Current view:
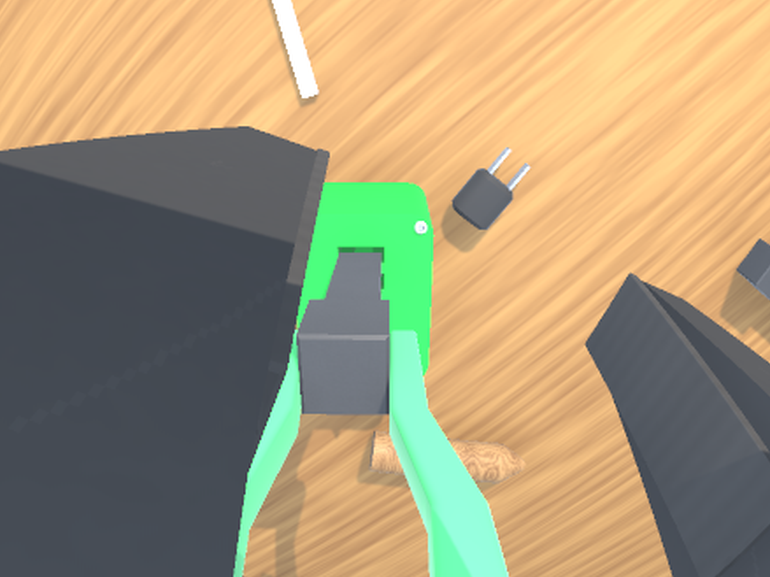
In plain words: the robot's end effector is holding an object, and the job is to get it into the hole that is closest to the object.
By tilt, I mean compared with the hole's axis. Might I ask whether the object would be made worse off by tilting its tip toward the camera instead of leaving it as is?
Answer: No
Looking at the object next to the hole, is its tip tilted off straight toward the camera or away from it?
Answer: Its tip is tilted off away from the camera.
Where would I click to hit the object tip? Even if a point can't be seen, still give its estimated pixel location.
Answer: (360, 272)
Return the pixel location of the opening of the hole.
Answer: (361, 268)
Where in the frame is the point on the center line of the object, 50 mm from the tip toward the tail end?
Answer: (353, 317)
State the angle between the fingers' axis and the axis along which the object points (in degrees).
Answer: 17 degrees
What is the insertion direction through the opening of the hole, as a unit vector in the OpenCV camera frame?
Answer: [0.00, -0.41, 0.91]
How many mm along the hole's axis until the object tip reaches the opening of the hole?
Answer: 6.3 mm
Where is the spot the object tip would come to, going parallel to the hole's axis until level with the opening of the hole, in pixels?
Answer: (361, 266)
